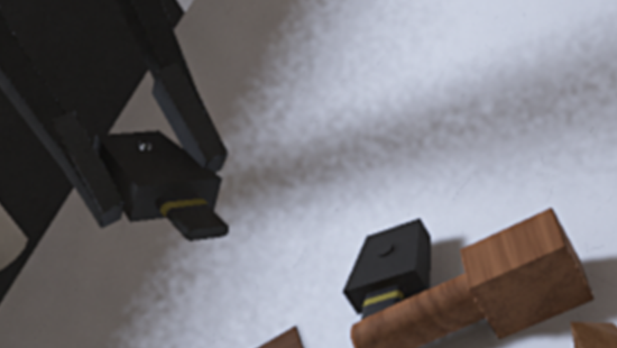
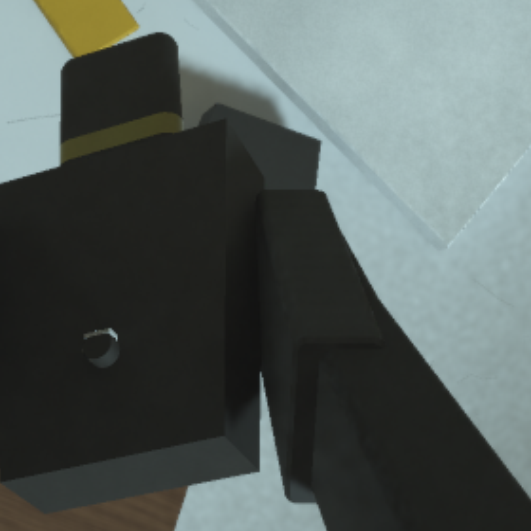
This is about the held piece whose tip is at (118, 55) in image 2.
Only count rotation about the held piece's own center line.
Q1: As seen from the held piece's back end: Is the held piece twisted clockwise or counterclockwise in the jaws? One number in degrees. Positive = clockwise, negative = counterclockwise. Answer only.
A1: -25
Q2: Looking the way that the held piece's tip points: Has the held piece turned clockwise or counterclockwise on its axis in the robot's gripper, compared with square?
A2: counterclockwise
